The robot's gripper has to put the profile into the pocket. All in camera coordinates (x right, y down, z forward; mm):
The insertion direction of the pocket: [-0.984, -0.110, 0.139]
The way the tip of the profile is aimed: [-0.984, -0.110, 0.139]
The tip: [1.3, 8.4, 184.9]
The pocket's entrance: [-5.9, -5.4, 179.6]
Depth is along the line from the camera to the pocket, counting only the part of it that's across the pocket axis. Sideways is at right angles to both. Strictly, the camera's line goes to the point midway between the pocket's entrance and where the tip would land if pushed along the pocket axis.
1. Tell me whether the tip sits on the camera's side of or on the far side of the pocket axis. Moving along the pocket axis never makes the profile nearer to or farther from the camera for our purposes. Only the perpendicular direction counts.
far side
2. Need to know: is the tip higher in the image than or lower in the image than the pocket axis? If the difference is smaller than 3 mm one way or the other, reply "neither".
lower
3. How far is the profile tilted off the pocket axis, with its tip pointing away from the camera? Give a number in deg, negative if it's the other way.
0
